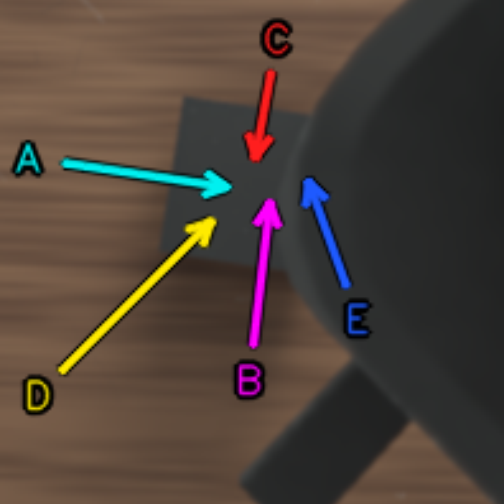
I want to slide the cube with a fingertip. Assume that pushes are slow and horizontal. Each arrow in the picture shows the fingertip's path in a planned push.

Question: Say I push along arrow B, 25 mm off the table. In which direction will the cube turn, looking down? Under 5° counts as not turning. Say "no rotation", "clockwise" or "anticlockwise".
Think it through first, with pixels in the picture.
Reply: The push goes from (253, 344) to (269, 203).
In the picture, it goes mostly up.
The center of mass is at (247, 188).
The push's line passes right of the center of mass.
Pushing up, right of the center of mass, turns it counterclockwise.
Answer: anticlockwise
